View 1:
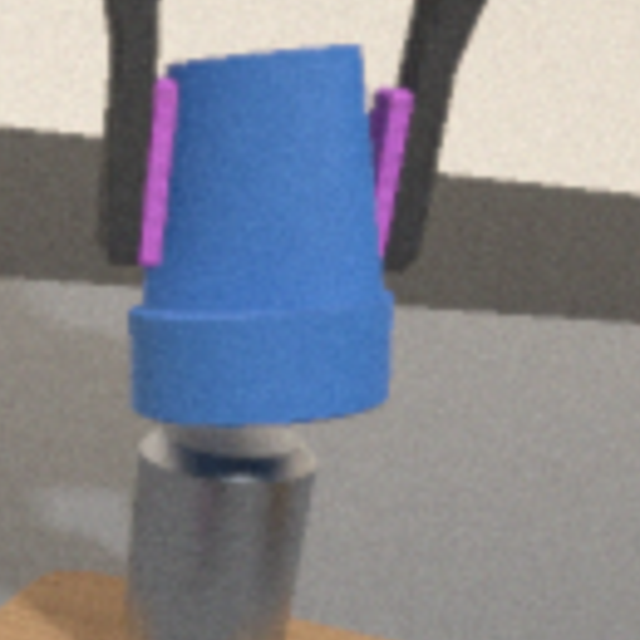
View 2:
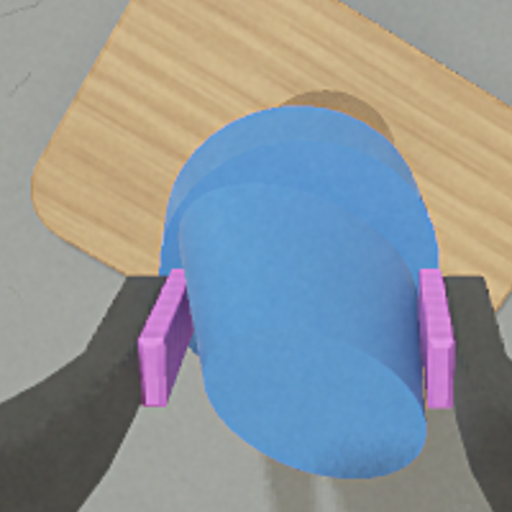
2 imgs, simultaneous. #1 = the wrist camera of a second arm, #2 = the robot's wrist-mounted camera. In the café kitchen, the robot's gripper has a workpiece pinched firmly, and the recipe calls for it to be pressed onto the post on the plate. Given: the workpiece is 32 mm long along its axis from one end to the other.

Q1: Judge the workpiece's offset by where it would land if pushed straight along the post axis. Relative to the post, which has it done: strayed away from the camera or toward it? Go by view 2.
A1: toward
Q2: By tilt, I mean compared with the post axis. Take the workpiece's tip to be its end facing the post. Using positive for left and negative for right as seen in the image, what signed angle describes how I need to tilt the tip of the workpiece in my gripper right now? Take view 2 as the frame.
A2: -7°
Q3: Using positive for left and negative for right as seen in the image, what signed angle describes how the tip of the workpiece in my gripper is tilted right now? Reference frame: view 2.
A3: 7°
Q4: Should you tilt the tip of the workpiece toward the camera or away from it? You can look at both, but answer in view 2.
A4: away
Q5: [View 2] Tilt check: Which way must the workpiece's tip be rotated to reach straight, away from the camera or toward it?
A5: The tip must be rotated 6° away from the camera.
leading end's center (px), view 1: (257, 402)
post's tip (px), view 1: (230, 435)
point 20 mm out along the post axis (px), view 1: (258, 233)
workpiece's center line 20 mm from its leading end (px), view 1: (260, 191)
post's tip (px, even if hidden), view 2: (315, 232)
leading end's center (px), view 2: (295, 226)
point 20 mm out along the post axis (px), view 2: (305, 304)
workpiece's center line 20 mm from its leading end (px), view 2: (307, 326)
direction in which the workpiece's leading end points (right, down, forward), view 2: [-0.10, -0.33, 0.94]
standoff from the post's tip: 4.0 mm
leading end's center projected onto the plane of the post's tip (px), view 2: (297, 214)
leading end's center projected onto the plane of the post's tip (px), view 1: (252, 440)
